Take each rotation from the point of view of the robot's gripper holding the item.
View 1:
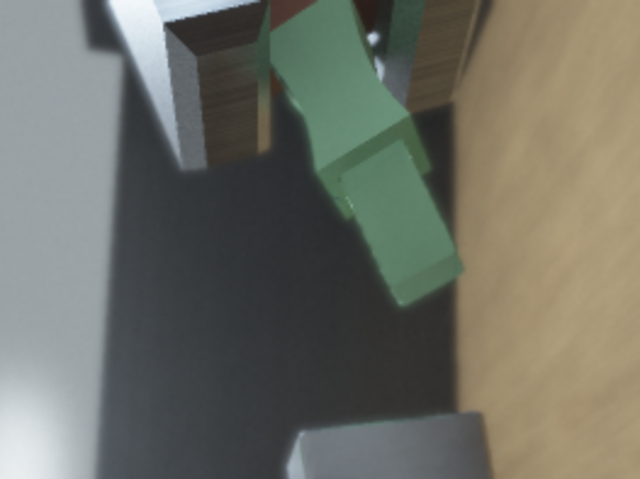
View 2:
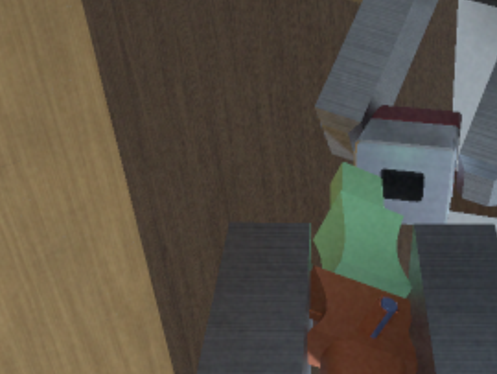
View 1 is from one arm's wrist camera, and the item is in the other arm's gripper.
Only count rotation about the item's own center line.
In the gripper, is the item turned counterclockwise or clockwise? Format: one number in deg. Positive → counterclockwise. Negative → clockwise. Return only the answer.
-25
